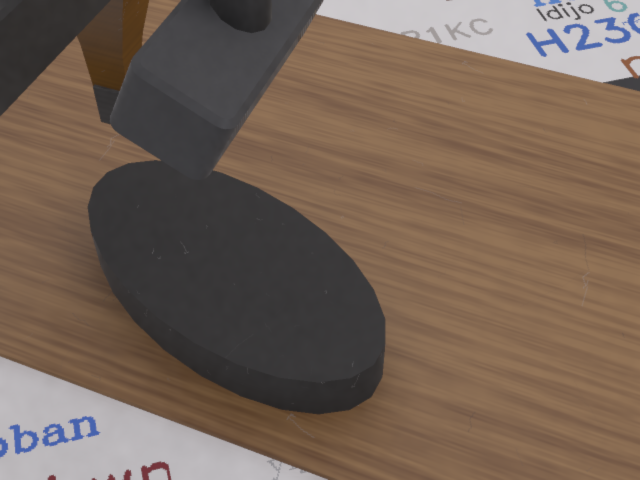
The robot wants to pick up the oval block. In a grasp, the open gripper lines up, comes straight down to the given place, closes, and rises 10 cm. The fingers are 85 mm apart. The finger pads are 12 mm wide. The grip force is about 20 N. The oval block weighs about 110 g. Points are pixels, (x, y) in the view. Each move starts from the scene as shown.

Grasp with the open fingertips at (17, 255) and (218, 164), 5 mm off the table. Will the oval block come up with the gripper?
No

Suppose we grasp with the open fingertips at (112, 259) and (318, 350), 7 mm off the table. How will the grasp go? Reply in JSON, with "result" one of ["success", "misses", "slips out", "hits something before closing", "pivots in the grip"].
{"result": "hits something before closing"}

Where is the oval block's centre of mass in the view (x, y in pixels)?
(230, 277)

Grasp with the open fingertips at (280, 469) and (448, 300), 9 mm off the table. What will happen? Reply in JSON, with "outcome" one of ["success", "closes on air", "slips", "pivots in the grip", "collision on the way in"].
{"outcome": "slips"}

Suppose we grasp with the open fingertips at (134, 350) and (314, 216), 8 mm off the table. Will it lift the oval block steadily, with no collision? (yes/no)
yes

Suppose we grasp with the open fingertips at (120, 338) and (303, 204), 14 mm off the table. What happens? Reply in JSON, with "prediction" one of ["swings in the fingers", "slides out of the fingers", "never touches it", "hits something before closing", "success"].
{"prediction": "success"}

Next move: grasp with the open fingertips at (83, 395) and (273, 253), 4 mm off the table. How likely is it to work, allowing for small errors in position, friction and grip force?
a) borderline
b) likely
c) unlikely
c

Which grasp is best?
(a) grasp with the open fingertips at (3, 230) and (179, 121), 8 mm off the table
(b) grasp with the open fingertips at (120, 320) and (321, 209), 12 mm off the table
(b)
